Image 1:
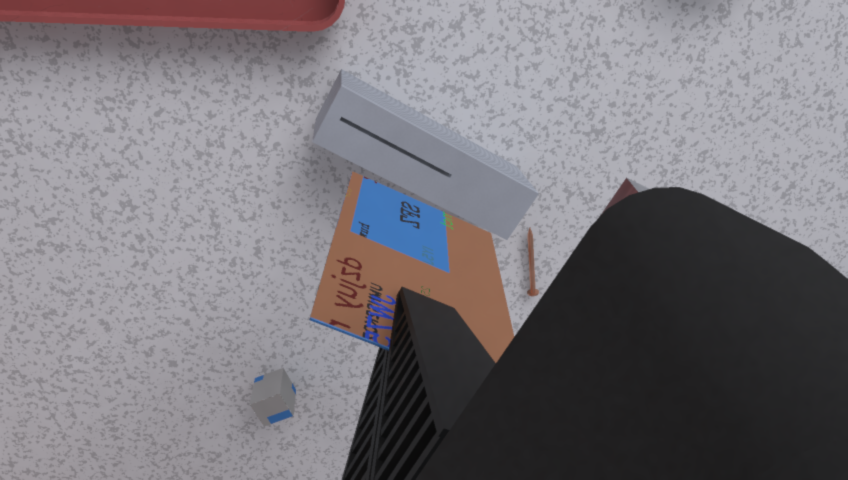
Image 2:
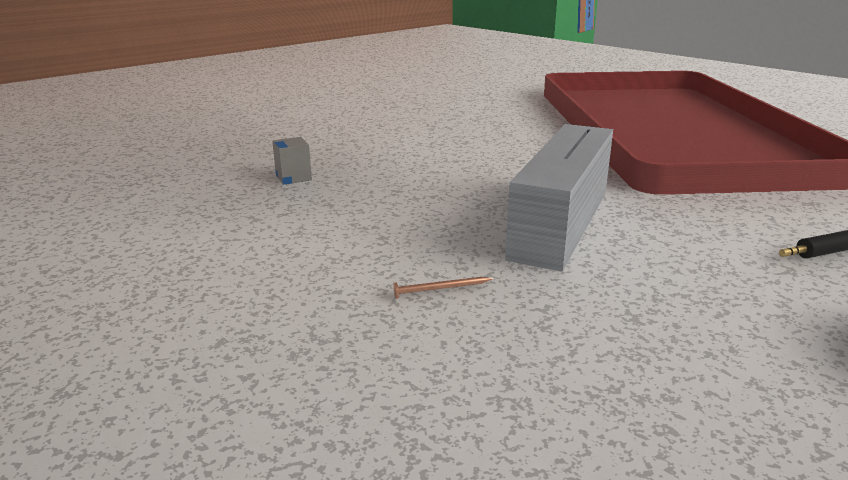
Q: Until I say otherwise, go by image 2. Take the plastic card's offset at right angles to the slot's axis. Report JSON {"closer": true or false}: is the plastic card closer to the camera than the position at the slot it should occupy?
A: {"closer": true}

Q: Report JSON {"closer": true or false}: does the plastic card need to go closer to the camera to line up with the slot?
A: {"closer": false}

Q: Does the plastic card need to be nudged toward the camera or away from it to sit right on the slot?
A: Away from it

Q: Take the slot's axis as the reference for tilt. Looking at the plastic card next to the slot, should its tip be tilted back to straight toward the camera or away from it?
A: Its tip should be tilted back away from the camera.

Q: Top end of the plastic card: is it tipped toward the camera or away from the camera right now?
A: away

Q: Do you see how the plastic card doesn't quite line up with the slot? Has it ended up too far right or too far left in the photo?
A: It's ended up too far left.

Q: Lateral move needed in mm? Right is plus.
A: 1.3 mm

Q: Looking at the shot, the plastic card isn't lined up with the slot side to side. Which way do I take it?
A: Right

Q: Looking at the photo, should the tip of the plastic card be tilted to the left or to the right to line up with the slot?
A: To the left.

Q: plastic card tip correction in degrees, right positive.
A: -3.8

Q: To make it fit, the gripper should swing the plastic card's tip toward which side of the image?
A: Left
